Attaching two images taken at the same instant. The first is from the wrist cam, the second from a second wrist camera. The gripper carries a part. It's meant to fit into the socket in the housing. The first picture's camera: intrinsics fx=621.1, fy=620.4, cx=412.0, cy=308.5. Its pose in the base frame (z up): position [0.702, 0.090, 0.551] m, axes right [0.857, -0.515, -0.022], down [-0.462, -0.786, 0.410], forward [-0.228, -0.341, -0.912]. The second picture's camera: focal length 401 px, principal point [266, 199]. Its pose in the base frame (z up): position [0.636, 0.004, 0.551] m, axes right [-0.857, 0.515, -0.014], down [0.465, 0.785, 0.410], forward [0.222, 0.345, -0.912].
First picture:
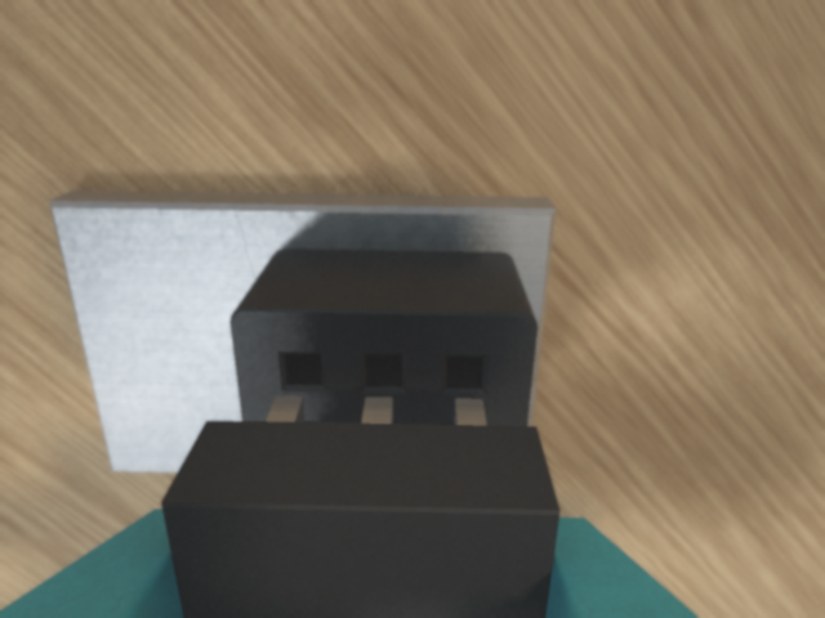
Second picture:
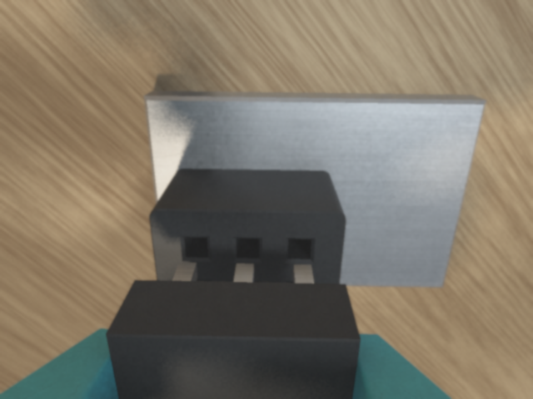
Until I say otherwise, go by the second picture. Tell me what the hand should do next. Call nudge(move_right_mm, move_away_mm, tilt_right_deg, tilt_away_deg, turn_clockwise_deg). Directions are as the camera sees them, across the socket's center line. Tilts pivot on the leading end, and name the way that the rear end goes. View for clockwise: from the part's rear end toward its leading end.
nudge(0.0, 0.3, 0, 0, 0)

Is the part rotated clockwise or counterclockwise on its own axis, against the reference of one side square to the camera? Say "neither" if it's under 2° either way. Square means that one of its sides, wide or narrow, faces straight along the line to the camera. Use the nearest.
counterclockwise
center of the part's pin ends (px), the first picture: [379, 444]
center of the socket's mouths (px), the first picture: [383, 408]
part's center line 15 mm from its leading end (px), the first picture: [371, 523]
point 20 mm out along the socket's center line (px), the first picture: [373, 498]
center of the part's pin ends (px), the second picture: [245, 294]
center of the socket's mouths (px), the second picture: [247, 271]
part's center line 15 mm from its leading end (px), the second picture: [240, 345]
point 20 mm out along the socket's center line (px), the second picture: [242, 331]
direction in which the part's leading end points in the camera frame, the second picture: [0.02, -0.41, 0.91]
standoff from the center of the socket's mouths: 9 mm
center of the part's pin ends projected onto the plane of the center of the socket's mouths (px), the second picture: [247, 270]
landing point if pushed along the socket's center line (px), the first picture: [384, 409]
